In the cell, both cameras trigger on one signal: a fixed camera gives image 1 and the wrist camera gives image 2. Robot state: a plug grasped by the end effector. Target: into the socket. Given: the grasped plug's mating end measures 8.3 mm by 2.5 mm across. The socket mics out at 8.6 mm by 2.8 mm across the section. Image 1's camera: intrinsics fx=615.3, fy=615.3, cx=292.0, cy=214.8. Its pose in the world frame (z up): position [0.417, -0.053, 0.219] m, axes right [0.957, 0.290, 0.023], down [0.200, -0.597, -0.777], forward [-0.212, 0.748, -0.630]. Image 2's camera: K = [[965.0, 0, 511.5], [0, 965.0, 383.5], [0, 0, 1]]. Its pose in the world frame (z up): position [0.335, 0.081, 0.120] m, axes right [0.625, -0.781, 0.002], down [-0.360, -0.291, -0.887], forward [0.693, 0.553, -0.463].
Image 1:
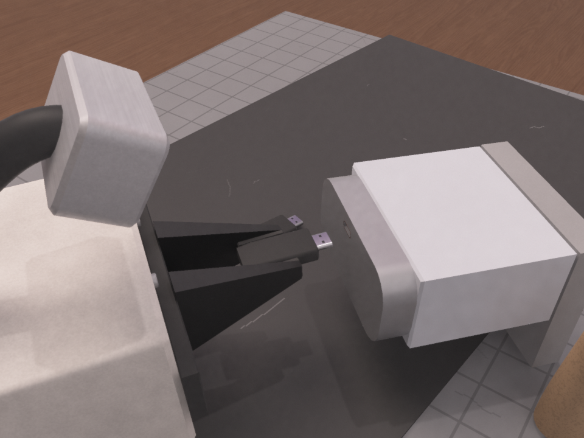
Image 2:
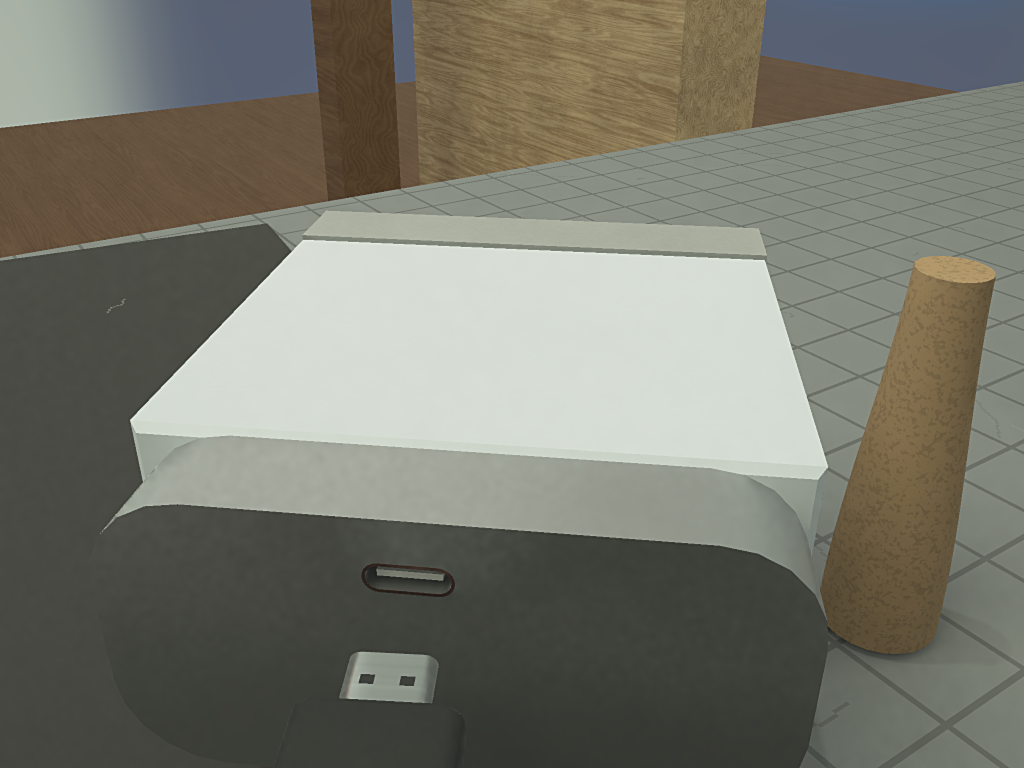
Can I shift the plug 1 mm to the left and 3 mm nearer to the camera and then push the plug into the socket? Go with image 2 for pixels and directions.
No. Swing the plug's rear end 4° to the left and 4° nearer to the camera, pivoting on its tip. Then make that move, and guide it straight in.
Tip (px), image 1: (329, 239)
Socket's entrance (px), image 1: (347, 229)
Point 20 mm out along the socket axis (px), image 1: (299, 236)
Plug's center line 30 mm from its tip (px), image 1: (257, 258)
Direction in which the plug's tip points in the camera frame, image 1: [0.95, -0.24, 0.19]
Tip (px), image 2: (394, 660)
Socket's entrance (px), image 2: (407, 580)
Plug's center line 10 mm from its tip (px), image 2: (373, 753)
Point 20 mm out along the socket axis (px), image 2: (352, 740)
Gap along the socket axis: 7 mm
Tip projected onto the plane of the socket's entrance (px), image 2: (411, 608)
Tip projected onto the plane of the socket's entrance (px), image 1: (346, 236)
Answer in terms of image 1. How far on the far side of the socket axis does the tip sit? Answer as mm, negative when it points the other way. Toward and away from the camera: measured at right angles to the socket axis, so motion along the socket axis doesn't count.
2
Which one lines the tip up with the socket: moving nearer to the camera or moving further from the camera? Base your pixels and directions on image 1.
Nearer
